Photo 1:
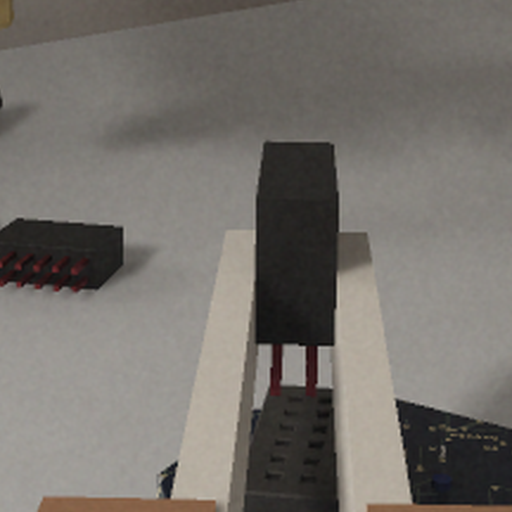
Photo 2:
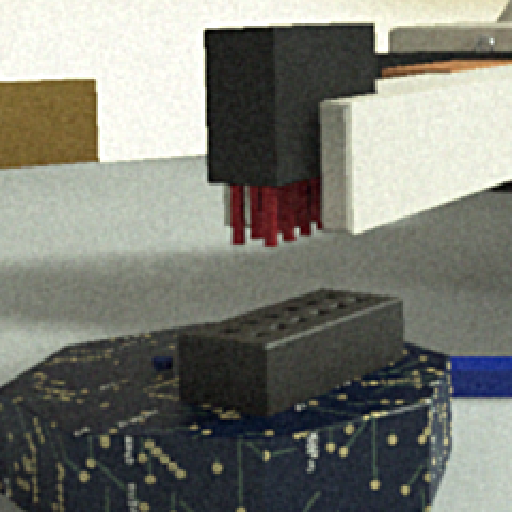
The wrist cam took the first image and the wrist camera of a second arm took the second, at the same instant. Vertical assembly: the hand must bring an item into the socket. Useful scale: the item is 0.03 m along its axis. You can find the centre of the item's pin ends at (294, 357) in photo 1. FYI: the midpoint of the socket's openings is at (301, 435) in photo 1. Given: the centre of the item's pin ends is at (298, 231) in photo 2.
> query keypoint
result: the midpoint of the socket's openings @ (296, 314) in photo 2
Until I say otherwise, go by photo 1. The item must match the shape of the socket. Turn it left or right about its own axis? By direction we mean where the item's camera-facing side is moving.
Left

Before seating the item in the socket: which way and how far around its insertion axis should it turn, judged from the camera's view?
clockwise 7°

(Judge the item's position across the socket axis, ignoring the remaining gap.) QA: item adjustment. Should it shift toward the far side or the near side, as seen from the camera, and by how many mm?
Near side, 1.2 mm

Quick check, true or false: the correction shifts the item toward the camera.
True

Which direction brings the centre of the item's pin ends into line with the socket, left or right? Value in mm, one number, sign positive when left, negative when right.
-1.4

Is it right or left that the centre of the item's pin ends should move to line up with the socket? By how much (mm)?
1.4 mm right
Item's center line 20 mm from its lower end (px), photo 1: (296, 233)
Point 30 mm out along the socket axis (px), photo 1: (306, 253)
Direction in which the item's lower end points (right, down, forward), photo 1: [-0.02, 0.96, 0.28]
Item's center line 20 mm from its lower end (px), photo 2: (295, 95)
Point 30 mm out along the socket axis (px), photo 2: (291, 112)
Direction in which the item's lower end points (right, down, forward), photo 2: [0.02, 1.00, 0.07]
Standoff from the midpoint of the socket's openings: 12.6 mm
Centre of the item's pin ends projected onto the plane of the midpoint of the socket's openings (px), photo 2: (300, 316)
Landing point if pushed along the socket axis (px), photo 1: (292, 431)
